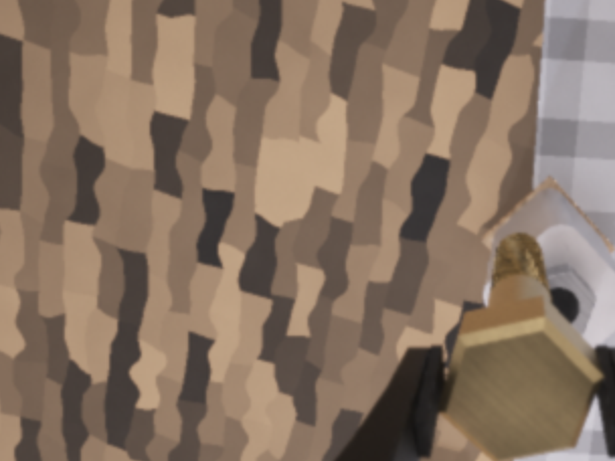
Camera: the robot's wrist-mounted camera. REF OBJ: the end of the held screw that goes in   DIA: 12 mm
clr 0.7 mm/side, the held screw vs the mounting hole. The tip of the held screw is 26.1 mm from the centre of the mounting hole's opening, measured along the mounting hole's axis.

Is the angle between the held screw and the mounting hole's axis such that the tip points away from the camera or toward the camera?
away
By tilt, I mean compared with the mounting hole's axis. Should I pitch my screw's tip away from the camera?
No.
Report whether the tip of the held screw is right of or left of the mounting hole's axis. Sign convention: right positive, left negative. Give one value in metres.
-0.0088
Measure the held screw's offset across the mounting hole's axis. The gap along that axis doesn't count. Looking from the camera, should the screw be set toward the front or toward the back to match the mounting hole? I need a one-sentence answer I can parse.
It should be set toward the back.
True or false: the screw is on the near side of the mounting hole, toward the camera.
True
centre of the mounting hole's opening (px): [558, 308]
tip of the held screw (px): [519, 255]
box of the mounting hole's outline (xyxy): [536, 287, 579, 328]
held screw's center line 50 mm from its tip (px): [519, 325]
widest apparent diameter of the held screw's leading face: 46 px
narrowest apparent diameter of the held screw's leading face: 45 px
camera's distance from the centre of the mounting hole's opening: 17.7 cm
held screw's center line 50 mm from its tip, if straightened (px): [519, 333]
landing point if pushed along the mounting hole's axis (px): [519, 232]
